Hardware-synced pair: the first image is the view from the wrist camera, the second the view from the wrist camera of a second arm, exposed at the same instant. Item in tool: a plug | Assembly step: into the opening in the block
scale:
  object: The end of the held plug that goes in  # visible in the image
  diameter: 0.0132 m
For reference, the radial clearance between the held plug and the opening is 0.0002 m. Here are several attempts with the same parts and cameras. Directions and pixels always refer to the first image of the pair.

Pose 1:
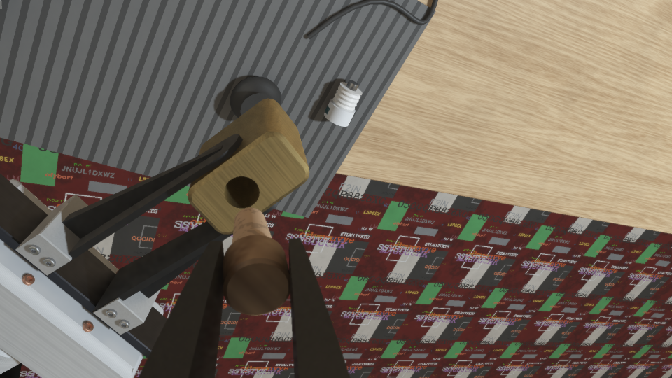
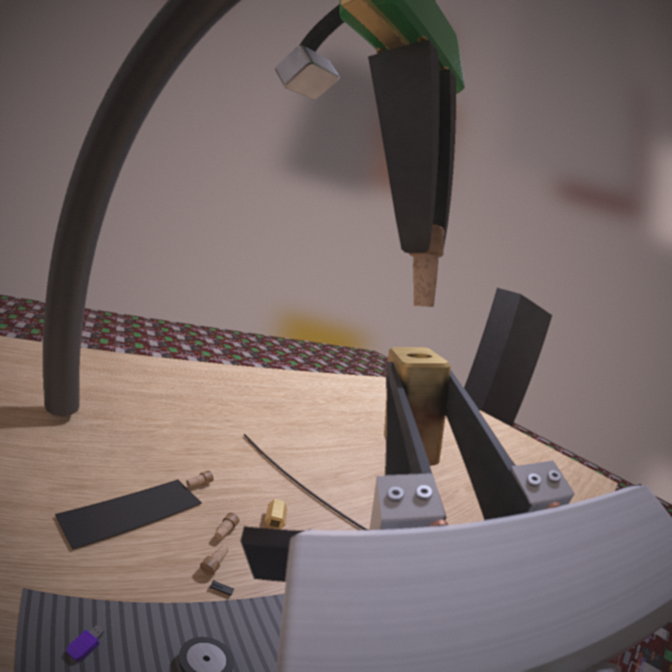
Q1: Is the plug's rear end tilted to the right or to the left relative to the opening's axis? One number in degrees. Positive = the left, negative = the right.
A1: -3
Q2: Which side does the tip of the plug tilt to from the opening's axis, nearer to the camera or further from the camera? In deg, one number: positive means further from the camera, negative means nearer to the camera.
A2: +1
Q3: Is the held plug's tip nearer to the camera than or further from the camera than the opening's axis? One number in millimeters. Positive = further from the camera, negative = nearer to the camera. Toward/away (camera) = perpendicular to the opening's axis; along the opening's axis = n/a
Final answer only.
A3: -0.4
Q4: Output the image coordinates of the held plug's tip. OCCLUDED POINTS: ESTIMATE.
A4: (249, 221)
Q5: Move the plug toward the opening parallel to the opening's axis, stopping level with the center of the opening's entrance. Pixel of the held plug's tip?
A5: (250, 191)

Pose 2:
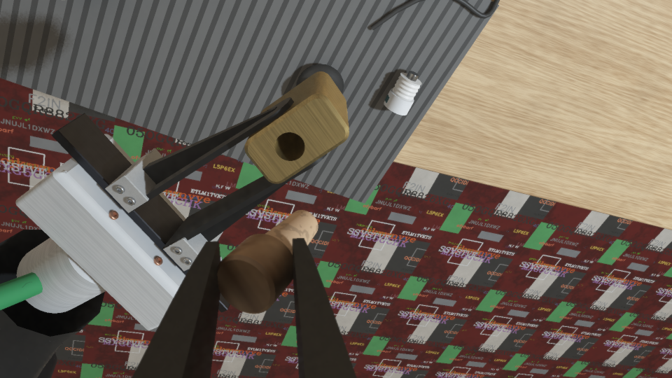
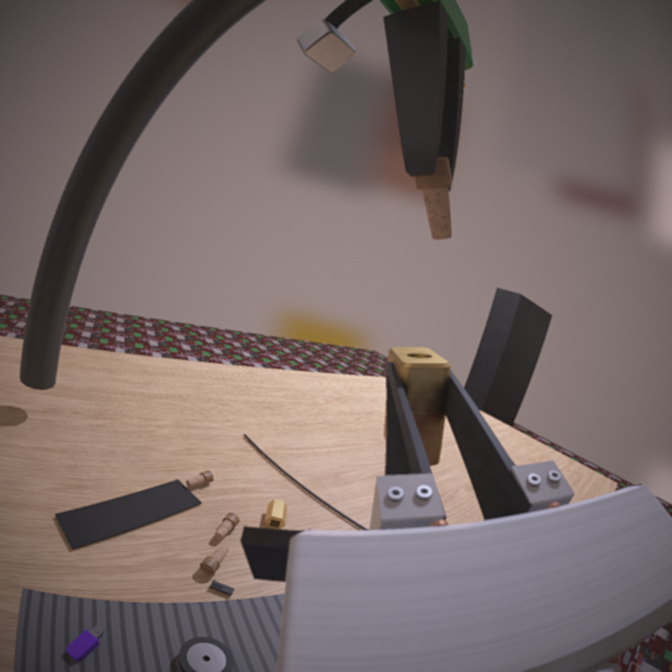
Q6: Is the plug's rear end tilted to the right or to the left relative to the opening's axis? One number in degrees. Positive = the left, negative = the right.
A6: +20
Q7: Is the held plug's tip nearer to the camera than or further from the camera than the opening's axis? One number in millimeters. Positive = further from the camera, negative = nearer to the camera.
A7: +5.0
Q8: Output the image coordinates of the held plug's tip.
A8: (303, 224)
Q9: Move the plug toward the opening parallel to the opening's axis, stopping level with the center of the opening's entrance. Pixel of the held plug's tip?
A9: (311, 161)

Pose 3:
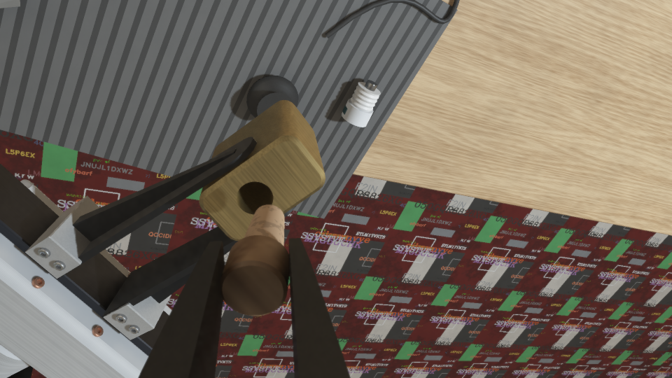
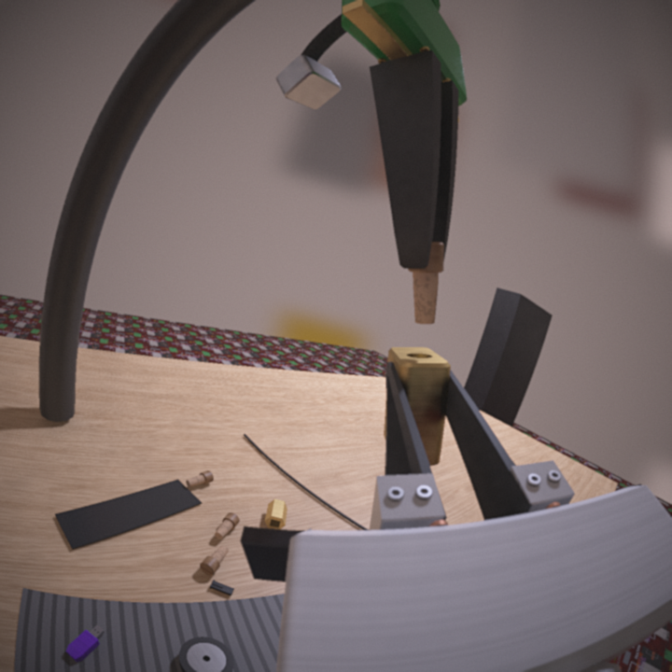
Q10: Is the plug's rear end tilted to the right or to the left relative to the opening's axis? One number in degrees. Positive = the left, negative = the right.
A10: +6
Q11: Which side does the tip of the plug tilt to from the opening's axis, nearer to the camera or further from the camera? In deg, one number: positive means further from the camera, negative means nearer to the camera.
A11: -2
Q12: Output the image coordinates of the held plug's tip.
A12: (269, 218)
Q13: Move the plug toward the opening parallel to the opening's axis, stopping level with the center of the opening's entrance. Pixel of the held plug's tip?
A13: (269, 197)
